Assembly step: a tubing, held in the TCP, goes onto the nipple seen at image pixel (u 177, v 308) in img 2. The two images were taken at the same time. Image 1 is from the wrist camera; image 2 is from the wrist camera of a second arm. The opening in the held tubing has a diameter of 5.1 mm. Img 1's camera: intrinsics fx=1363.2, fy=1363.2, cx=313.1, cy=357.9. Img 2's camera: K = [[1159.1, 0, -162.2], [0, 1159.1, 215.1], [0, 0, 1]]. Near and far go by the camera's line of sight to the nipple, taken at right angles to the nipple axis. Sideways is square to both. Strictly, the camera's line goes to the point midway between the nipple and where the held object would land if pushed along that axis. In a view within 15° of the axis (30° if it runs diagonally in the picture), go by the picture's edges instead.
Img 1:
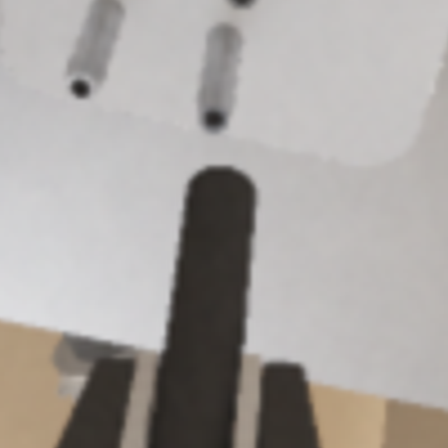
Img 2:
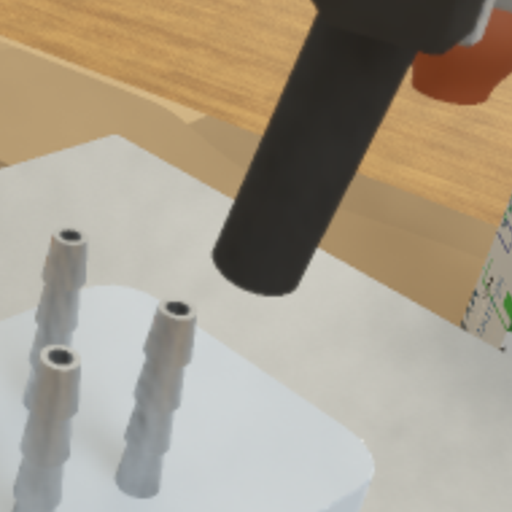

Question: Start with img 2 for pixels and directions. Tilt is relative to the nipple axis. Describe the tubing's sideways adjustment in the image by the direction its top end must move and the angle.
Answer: Left, 8.0°
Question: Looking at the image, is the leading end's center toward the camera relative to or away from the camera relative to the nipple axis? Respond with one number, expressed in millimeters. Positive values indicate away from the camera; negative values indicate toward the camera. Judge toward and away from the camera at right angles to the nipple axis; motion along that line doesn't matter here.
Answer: -0.9
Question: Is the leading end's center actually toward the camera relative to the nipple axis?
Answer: Yes
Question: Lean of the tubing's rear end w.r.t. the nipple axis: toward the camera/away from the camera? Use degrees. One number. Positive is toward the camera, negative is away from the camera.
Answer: 4.0
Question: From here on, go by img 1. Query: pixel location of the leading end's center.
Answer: (221, 192)
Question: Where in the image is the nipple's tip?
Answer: (213, 119)
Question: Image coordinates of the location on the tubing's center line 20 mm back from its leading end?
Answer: (207, 313)
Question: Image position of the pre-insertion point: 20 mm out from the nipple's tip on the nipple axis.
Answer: (200, 205)
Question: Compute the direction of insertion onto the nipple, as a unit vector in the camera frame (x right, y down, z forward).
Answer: [0.00, -0.58, 0.82]
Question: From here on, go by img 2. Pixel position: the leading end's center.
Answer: (254, 269)
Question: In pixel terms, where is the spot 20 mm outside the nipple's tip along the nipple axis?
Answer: (221, 121)
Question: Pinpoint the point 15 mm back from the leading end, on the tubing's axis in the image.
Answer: (318, 133)
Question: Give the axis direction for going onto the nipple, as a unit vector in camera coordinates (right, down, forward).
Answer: [-0.04, 0.86, 0.52]
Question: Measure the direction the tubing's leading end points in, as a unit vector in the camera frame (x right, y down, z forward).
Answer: [-0.14, 0.78, 0.61]
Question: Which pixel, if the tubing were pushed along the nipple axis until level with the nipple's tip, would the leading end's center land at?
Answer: (238, 328)
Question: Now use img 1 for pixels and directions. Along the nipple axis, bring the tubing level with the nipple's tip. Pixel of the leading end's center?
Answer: (225, 164)
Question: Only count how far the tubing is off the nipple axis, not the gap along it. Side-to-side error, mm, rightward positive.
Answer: 2.0 mm
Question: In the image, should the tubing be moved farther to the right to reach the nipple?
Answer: No
